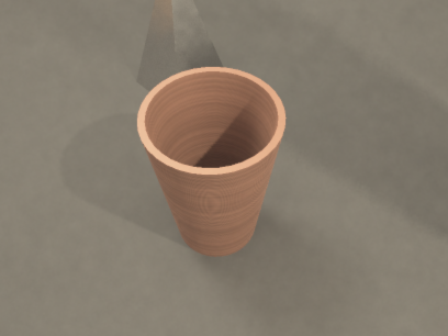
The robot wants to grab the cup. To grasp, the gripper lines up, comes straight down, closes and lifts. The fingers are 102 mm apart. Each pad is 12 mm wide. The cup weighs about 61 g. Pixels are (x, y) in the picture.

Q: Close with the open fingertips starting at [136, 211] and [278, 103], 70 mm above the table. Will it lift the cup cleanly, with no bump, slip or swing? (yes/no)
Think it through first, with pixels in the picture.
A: Way in: clear.
The fingers overlap it by 28 mm from their tips.
Width at the pads: 69 mm
Once gripped, the pads press on it head-on.
Weight: about 61 g
Center of mass: [214, 178], 2 mm horizontally from the middle of where it's gripped
The pads can hold that.
Answer: yes
